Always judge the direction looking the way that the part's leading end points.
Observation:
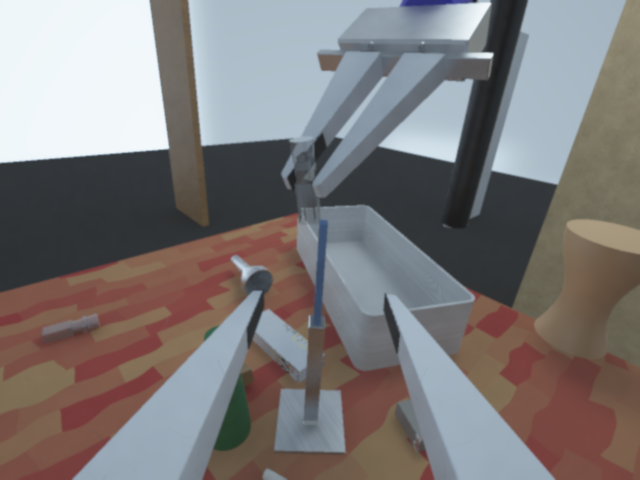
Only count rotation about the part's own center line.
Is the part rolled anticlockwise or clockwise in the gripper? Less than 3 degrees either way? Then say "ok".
anticlockwise
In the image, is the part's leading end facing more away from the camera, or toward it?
away
